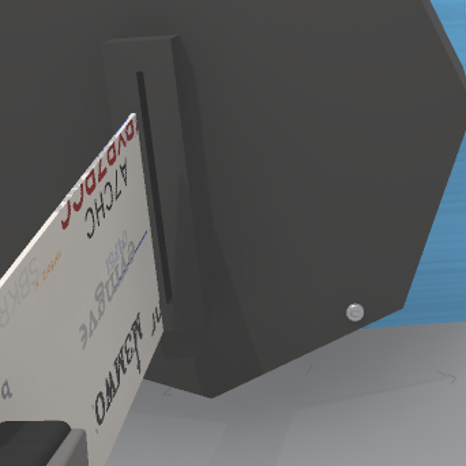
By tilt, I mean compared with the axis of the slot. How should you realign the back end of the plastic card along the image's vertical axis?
Tilt it up
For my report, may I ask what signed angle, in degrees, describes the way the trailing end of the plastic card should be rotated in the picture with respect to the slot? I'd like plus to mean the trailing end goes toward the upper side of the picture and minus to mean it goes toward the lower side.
+11°
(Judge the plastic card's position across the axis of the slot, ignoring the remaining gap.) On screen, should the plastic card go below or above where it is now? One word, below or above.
above
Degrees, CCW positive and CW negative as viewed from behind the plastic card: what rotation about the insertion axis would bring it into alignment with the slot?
4°
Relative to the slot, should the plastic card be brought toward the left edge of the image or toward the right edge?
It should be brought toward the left edge.
